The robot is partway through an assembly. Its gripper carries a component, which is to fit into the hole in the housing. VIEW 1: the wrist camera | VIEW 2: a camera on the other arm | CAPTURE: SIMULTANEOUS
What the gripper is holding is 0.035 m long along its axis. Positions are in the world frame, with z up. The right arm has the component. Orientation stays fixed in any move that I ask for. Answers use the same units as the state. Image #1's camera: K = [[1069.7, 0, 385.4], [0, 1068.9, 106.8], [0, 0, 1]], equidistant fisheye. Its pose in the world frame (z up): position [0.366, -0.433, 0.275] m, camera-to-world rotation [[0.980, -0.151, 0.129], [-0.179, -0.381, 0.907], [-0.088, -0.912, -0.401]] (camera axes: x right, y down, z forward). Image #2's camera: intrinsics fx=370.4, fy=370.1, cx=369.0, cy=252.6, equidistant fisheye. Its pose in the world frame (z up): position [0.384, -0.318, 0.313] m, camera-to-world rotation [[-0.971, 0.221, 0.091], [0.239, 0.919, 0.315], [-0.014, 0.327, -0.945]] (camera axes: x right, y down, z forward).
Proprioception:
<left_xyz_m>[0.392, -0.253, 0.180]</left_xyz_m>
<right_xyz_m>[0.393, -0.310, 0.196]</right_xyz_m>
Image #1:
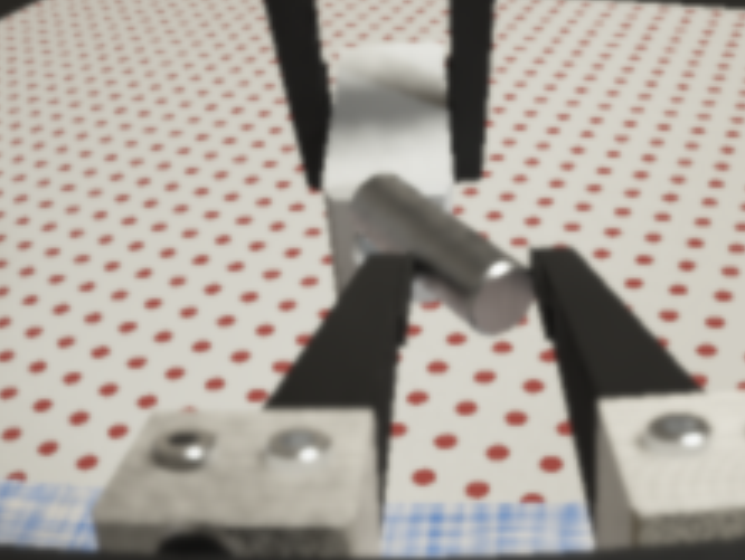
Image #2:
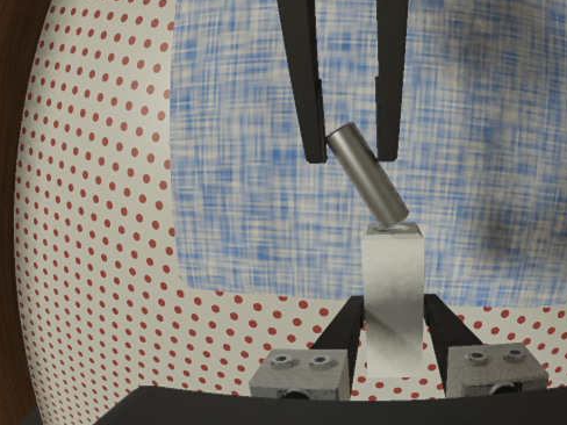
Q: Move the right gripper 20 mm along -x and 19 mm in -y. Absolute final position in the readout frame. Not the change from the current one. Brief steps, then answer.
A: Now at [0.393, -0.310, 0.196]
Move by [-0.020, -0.019, 0.000]
x: 0.393 - 0.020 = 0.373
y: -0.310 - 0.019 = -0.329
z: 0.196 + 0.000 = 0.196
Answer: [0.373, -0.329, 0.196]
